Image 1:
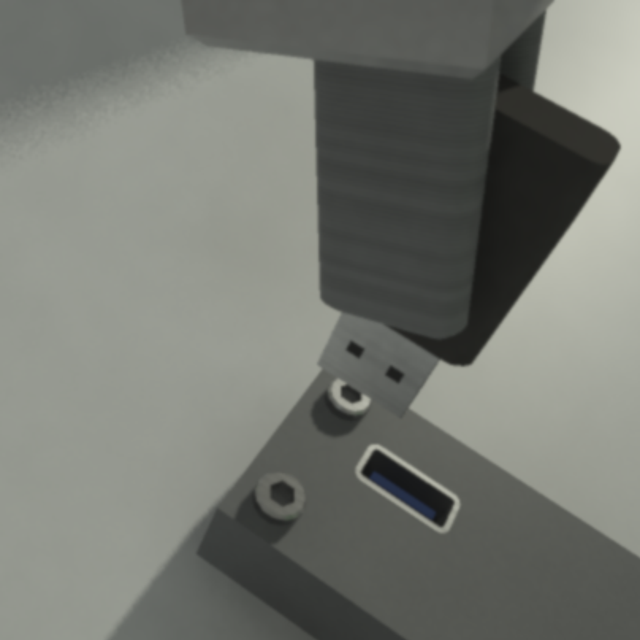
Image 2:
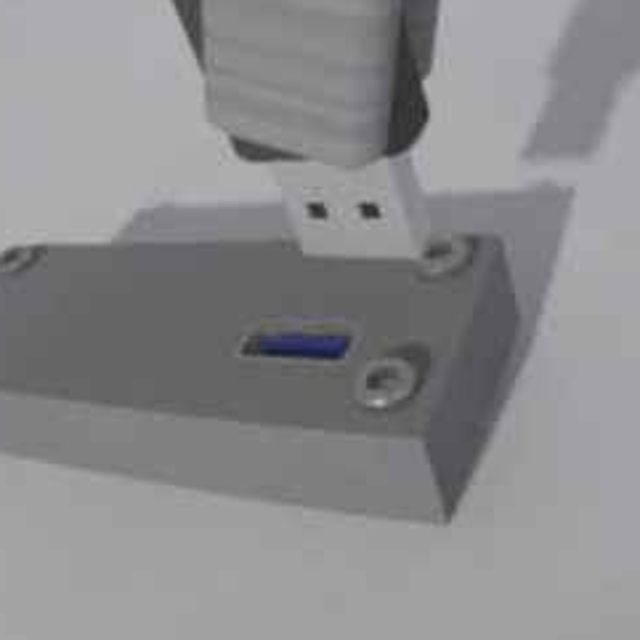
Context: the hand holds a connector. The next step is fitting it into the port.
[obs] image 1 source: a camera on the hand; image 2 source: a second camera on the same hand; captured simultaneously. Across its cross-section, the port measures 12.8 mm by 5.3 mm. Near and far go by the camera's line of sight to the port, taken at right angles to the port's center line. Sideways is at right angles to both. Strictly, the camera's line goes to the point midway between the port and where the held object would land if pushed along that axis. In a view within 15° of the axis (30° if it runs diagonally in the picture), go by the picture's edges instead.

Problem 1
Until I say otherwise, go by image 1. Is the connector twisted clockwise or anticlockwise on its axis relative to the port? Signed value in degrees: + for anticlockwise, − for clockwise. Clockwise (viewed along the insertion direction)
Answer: -1
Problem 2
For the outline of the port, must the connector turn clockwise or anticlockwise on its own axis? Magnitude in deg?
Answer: 1 degree anticlockwise
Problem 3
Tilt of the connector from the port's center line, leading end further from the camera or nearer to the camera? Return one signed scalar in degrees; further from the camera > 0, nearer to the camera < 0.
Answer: -2
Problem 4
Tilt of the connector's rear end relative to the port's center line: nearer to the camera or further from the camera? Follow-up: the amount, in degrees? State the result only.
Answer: 2 degrees further
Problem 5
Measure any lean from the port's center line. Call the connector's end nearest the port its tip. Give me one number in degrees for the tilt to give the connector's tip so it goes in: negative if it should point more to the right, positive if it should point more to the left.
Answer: +2°
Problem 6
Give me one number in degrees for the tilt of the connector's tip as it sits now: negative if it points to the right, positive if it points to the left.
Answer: -2°
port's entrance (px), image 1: (407,487)
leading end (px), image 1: (365,381)
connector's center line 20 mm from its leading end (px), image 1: (434,259)
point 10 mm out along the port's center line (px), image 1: (440,447)
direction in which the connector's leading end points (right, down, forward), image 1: [-0.27, 0.65, 0.71]
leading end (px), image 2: (367,243)
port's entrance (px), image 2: (297,341)
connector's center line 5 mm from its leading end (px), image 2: (353,201)
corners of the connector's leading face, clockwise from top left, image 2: (320,228), (433,229), (419,260), (303,257)
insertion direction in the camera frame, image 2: [0.38, 0.82, 0.42]
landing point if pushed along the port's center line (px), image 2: (400,343)
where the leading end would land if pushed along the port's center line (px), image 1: (330,438)
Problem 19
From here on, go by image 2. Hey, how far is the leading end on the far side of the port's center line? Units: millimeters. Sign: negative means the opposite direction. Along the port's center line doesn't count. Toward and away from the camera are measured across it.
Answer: -6
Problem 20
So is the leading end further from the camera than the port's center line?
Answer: no
